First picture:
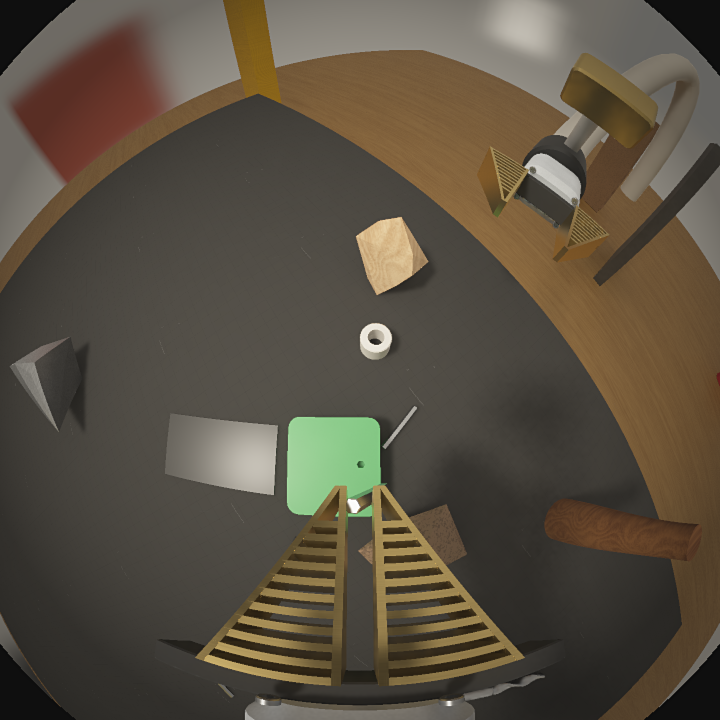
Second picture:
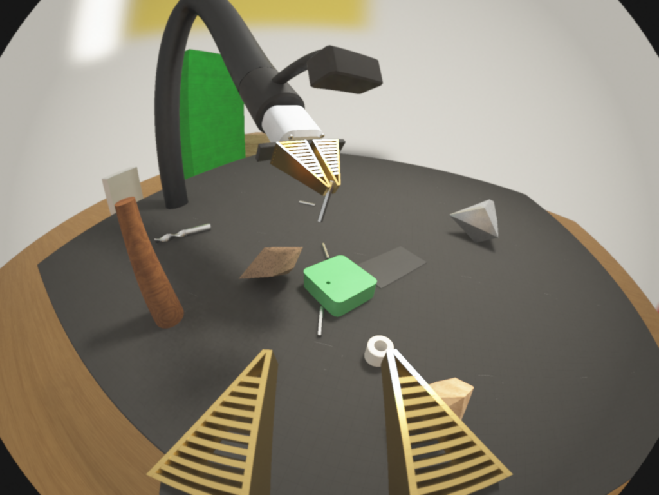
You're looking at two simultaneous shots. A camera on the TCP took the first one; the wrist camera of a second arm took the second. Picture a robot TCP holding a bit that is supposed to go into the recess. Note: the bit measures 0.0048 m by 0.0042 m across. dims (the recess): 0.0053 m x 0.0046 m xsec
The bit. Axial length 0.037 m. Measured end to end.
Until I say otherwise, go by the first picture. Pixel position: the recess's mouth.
(360, 464)
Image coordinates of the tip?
(384, 488)
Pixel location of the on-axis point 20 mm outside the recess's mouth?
(361, 466)
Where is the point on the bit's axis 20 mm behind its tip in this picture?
(369, 496)
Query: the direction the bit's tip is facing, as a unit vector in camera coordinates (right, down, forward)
[0.31, 0.30, 0.90]
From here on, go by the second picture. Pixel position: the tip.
(319, 221)
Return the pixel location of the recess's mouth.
(328, 282)
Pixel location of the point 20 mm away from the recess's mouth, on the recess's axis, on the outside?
(329, 267)
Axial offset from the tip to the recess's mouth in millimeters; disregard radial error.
68.6 mm
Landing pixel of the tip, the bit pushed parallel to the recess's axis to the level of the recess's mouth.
(317, 282)
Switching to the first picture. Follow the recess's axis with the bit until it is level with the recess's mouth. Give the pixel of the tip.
(375, 474)
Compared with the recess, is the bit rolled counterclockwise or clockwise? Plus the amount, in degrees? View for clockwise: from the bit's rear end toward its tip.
Can't tell exactly from this view: probably between 21.0 degrees clockwise and 10.0 degrees counterclockwise. A closer look or another angle would help.
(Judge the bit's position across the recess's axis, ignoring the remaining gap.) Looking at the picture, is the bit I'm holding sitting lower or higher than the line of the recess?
lower
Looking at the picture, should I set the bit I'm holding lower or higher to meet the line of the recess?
higher
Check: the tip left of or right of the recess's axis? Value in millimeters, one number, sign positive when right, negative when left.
8.7
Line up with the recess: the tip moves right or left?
Left
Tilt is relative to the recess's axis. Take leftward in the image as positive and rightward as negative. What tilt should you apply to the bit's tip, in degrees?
17.9°
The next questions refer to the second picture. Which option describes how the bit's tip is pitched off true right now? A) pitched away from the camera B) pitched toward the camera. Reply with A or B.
B
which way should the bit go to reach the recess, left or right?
right
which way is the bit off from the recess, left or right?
left
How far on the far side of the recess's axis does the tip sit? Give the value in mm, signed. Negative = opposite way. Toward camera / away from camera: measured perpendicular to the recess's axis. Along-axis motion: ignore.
-0.3
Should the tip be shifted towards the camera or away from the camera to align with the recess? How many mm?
0.3 mm away
